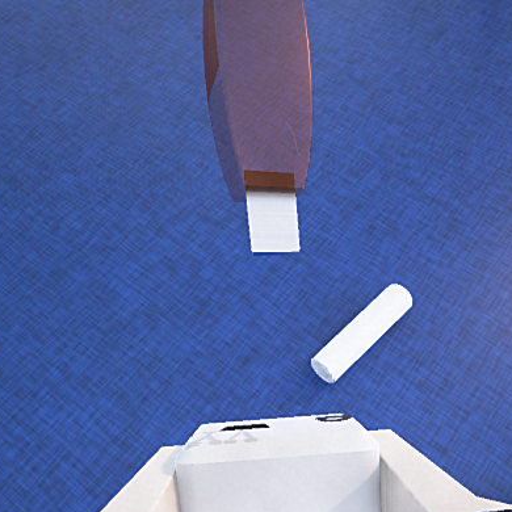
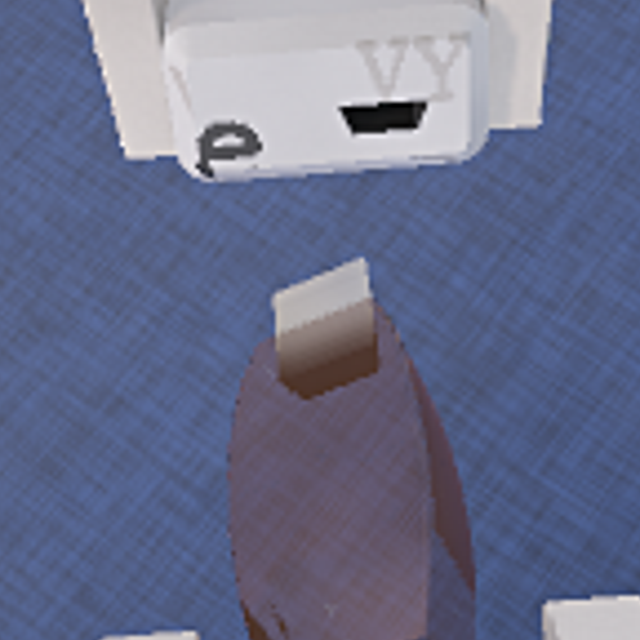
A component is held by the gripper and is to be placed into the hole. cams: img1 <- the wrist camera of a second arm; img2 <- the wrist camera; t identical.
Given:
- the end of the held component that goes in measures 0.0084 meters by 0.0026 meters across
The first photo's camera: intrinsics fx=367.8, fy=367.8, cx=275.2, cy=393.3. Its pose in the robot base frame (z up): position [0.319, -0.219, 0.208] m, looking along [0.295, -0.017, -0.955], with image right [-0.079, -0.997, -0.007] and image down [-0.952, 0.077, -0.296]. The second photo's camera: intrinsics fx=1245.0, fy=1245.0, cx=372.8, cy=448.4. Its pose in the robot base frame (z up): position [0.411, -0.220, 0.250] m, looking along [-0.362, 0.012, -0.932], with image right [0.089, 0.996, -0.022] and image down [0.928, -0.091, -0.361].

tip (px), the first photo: x=273, y=253
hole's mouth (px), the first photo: x=245, y=427
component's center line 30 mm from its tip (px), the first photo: x=254, y=47
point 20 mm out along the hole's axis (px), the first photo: x=234, y=312
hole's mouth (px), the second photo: x=384, y=117
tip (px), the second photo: x=325, y=286
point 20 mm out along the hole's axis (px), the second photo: x=401, y=220
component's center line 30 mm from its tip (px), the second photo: x=353, y=542
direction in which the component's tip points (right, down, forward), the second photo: [-0.09, -0.66, 0.74]
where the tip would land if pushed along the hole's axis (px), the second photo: x=313, y=126
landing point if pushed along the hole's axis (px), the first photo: x=285, y=423
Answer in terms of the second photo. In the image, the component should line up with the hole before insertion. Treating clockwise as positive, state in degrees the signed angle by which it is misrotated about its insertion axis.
-20°
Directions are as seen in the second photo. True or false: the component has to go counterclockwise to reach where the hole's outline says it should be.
False.
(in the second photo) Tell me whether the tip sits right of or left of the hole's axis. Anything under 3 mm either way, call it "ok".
left
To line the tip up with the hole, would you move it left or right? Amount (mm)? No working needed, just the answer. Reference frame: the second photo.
right, 7.3 mm
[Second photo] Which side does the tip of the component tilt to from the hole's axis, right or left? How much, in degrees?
left, 1 degree
